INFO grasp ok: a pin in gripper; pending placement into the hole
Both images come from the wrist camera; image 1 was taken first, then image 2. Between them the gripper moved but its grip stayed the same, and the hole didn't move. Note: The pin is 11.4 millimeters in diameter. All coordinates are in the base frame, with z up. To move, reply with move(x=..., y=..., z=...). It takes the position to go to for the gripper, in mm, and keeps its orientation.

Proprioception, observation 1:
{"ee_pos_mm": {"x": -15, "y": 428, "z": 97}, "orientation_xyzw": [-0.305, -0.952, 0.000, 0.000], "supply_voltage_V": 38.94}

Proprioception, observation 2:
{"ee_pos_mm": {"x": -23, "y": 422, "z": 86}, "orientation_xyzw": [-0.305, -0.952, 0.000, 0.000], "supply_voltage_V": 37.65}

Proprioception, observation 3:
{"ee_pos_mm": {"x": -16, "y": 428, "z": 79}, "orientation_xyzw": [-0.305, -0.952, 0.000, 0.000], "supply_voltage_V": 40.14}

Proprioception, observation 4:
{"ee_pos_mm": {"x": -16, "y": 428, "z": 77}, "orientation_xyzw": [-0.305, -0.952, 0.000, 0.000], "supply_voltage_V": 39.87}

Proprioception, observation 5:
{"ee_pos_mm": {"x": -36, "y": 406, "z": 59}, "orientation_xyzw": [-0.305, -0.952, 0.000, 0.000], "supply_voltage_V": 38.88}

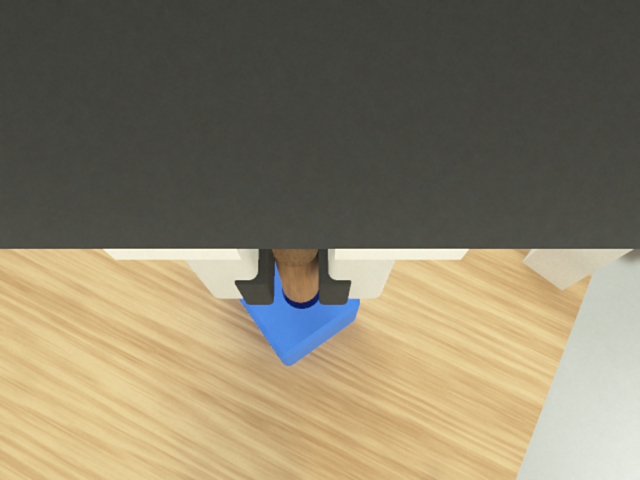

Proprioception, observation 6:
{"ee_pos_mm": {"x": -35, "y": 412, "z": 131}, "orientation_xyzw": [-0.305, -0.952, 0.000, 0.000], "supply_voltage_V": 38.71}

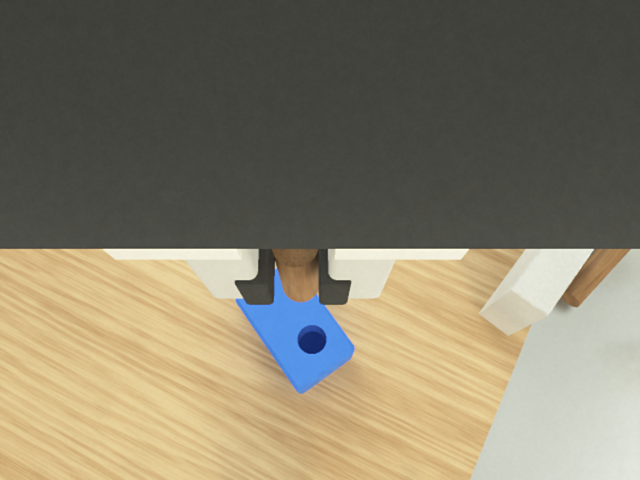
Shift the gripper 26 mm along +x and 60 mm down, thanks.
move(x=-9, y=412, z=71)

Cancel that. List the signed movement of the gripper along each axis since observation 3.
{"x": -19, "y": -16, "z": 52}
